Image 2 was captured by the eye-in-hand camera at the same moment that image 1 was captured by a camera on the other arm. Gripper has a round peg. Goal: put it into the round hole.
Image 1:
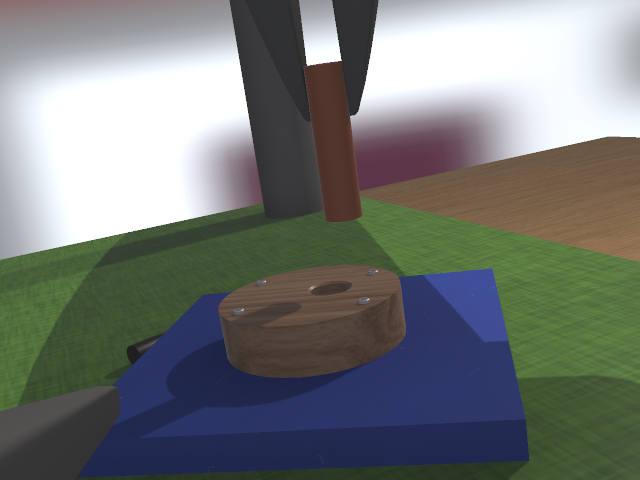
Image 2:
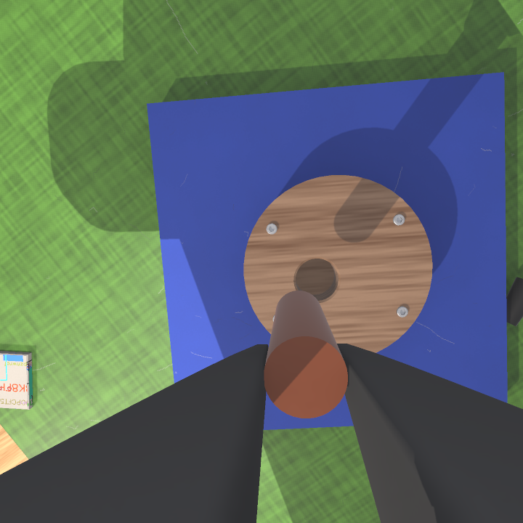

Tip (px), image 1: x=343, y=216
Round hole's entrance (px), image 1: x=329, y=287
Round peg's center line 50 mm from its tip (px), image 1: x=329, y=112
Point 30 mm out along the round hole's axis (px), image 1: x=320, y=227
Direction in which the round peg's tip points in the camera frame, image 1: [0.14, 0.95, 0.27]
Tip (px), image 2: x=298, y=313
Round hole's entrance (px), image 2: x=317, y=280
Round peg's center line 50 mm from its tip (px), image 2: x=302, y=349
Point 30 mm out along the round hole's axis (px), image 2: x=323, y=291
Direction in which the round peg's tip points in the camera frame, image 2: [0.06, -0.07, 1.00]
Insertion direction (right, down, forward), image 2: [0.04, -0.11, 0.99]
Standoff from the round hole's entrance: 32.5 mm
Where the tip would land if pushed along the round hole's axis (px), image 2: x=296, y=297
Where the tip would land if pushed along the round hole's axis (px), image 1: x=352, y=281
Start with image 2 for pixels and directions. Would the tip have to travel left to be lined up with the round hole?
No
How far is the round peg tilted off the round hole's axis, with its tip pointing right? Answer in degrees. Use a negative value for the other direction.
+1
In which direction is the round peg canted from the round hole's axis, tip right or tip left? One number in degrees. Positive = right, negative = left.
+1
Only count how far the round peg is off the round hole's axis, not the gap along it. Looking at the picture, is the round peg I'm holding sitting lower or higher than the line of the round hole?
lower
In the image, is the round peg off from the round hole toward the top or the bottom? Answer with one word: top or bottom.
bottom
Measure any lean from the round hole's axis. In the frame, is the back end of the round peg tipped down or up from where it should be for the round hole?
up
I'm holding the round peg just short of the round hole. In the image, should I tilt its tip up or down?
Up
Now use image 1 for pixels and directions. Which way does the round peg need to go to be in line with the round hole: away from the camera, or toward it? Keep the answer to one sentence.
It needs to go toward the camera.
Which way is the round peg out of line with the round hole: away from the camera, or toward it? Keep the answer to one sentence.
It is out of line away from the camera.
